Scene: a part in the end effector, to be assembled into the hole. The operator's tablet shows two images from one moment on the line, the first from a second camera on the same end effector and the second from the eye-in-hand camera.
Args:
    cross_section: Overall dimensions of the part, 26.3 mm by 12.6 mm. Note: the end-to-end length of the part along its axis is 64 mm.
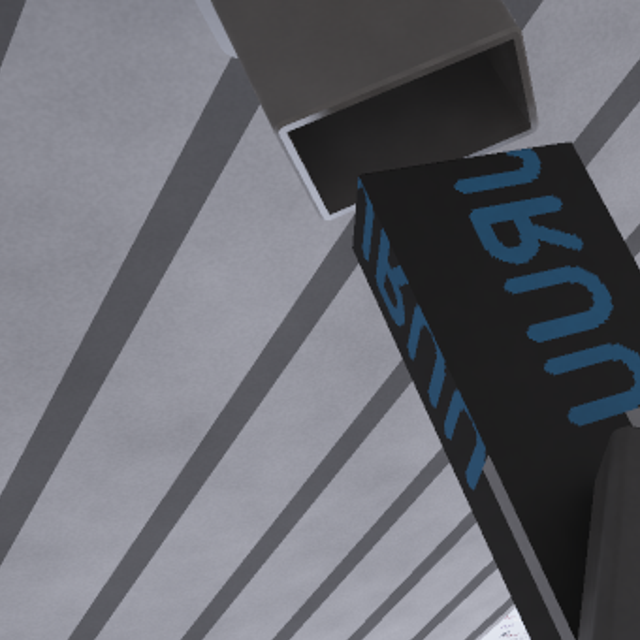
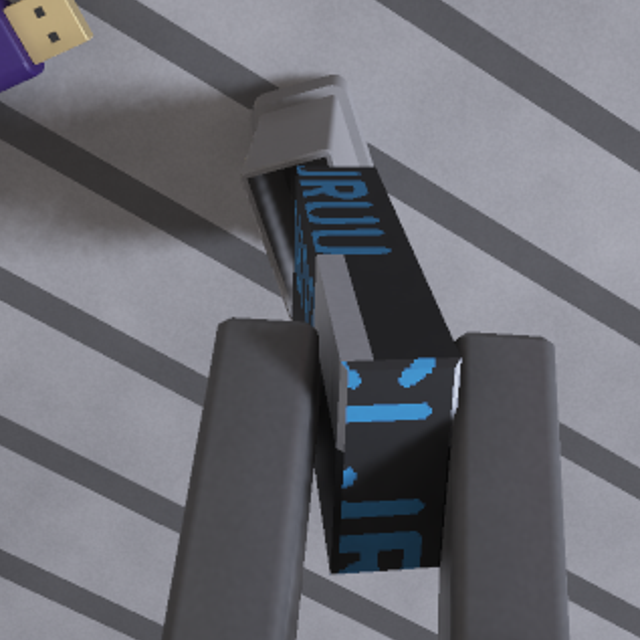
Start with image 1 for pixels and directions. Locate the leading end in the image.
(459, 190)

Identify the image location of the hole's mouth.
(418, 130)

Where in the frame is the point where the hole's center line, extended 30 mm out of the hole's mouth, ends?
(524, 320)

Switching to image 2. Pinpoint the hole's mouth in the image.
(310, 240)

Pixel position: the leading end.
(332, 240)

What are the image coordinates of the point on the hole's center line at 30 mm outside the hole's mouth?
(299, 324)

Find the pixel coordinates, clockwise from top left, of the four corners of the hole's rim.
(246, 178), (325, 156), (371, 299), (296, 319)

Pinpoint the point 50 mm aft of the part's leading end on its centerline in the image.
(376, 404)

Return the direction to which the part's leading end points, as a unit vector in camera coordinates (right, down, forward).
[-0.18, -0.31, 0.93]

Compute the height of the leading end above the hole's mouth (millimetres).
7 mm

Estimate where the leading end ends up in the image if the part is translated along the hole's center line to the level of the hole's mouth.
(333, 225)

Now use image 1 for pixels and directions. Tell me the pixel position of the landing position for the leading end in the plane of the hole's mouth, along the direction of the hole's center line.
(438, 153)

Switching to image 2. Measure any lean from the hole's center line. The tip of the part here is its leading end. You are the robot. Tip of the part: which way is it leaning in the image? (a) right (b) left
b

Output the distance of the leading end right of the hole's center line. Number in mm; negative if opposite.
4

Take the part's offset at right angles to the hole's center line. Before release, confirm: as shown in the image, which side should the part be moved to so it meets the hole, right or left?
Left

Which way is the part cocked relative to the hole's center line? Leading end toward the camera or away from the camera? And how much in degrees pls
away, 1°

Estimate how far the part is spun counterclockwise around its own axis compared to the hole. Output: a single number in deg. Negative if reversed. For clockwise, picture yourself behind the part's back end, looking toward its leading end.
-19

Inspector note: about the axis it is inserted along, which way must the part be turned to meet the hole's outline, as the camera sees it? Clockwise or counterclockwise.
counterclockwise

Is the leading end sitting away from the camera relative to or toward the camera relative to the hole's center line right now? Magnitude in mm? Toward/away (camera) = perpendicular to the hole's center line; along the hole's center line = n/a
toward, 3 mm

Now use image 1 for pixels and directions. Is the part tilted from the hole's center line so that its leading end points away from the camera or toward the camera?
toward

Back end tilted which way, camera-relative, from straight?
Away from the camera.
